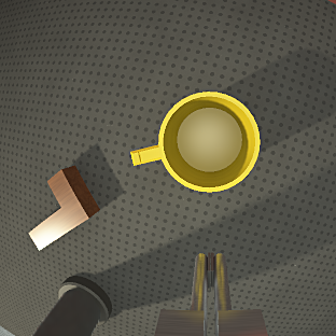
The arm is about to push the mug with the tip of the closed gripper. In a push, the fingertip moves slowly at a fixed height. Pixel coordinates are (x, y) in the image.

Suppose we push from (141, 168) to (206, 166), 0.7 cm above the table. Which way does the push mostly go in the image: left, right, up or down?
right

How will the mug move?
It slides, and turns counterclockwise by about 20° (seen from above).
